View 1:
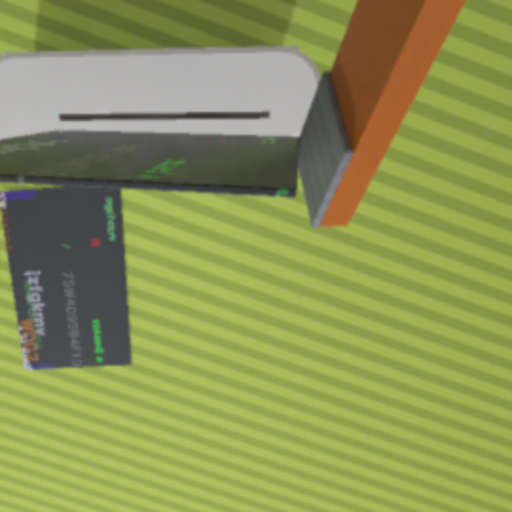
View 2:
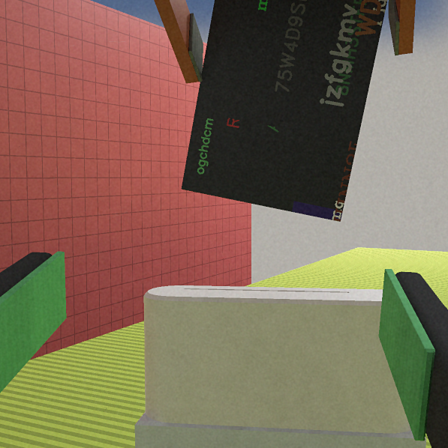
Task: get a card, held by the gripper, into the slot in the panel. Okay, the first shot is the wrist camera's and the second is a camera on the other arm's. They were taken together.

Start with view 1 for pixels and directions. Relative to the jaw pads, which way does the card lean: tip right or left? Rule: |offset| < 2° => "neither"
Right
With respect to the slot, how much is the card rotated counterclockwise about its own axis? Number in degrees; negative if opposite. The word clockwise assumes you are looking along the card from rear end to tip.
-1
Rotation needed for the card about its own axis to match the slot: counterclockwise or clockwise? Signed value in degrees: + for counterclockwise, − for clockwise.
1
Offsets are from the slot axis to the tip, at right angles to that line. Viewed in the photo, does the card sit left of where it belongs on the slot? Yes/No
No
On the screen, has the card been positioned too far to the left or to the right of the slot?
It has been positioned too far to the right.
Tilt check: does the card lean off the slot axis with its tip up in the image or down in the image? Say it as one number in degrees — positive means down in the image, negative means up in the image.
2
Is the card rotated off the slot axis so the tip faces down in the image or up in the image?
Down
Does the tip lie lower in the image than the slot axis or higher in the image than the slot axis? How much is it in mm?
1.8 mm lower
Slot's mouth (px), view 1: [162, 116]
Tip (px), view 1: [172, 134]
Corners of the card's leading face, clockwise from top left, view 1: [64, 129], [292, 136], [291, 140], [64, 133]
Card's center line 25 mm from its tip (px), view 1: [150, 142]
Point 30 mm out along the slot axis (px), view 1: [164, 127]
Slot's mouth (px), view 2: [265, 290]
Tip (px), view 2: [259, 205]
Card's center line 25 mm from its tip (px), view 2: [274, 130]
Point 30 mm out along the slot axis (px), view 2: [265, 199]
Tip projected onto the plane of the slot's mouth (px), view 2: [259, 289]
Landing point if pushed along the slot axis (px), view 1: [170, 123]
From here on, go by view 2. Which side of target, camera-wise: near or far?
Far.
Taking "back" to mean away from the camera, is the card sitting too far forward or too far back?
too far back
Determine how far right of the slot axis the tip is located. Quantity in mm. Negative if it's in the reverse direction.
-1.8
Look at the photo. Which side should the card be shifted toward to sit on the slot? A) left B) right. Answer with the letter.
B
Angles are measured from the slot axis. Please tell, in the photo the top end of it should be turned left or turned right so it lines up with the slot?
left
